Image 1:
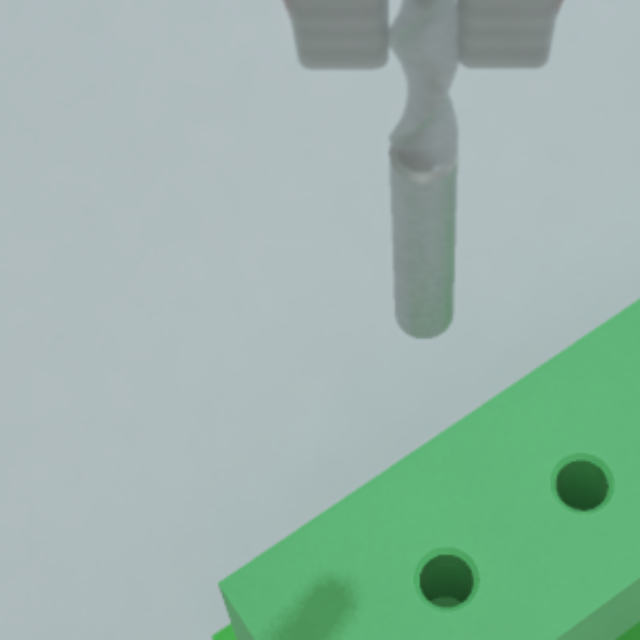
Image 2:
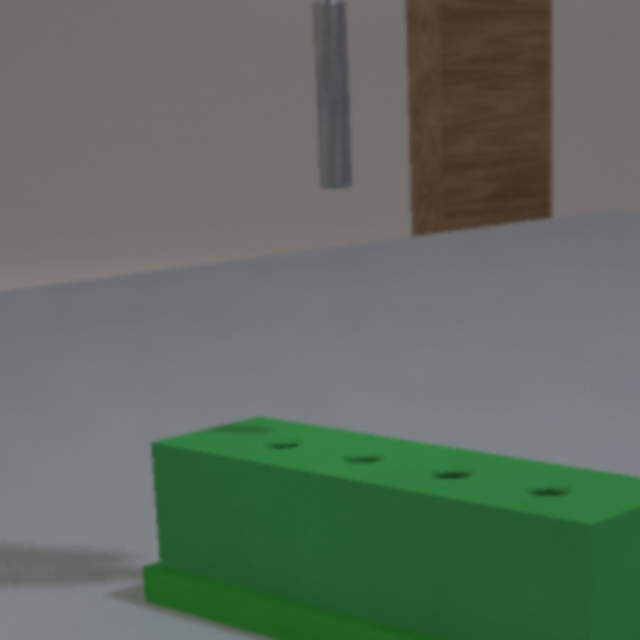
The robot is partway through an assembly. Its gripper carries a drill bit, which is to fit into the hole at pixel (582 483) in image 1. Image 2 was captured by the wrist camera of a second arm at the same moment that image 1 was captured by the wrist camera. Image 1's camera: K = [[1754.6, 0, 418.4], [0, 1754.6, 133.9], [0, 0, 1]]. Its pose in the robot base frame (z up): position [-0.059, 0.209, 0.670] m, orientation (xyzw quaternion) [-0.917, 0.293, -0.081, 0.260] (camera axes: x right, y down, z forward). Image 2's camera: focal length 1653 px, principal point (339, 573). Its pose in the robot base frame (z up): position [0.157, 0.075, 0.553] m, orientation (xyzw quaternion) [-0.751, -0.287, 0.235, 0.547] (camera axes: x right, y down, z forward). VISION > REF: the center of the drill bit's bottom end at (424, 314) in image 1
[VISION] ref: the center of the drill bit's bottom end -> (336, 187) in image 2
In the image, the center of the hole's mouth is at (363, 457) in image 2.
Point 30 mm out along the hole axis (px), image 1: (607, 363)
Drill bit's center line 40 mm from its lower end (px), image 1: (423, 46)
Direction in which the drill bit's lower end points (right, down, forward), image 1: [0.00, 0.52, 0.85]
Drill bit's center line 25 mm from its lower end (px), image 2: (329, 15)
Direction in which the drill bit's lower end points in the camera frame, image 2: [0.04, 0.96, 0.29]
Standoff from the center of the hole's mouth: 38.7 mm
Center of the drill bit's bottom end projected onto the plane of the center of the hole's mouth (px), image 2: (345, 435)
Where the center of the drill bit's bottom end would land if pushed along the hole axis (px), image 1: (424, 478)
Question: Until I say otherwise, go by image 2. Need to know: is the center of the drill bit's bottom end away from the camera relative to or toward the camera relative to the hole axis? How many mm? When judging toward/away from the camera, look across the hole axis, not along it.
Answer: Away, 16.0 mm
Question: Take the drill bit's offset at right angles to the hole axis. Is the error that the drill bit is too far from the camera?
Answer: Yes
